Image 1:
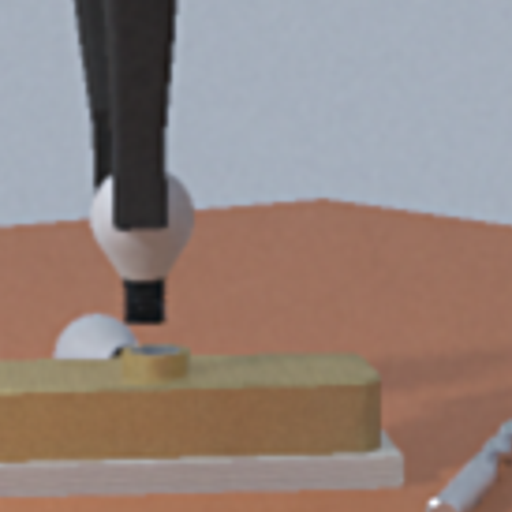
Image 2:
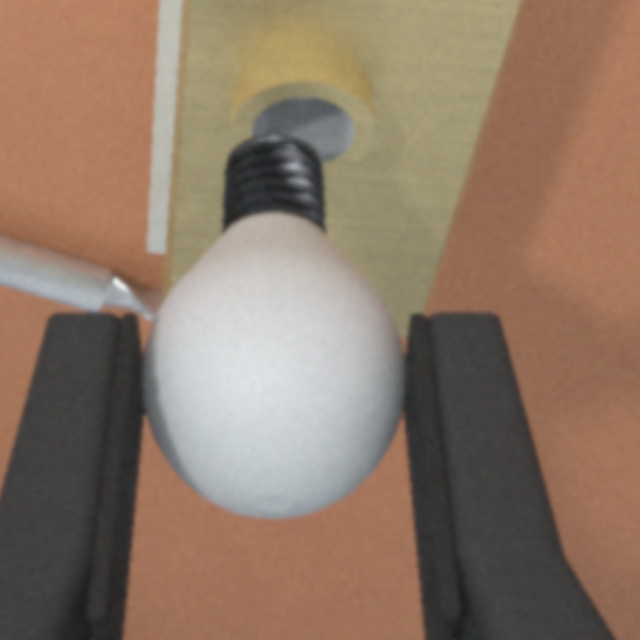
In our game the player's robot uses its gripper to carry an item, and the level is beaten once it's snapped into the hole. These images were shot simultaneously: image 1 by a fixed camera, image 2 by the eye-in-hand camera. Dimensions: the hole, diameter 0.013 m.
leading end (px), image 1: (144, 322)
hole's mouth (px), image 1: (155, 350)
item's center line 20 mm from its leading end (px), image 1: (143, 245)
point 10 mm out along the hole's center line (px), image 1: (154, 312)
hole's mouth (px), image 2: (302, 132)
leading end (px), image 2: (274, 164)
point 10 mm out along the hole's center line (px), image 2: (304, 195)
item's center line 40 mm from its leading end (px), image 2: (274, 495)
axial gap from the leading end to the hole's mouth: 8 mm
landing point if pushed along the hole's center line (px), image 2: (274, 114)
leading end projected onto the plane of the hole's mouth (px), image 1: (145, 352)
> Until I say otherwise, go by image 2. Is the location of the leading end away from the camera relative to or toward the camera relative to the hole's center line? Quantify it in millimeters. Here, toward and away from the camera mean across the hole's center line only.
toward, 3 mm
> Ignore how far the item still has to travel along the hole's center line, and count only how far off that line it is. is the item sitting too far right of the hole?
no
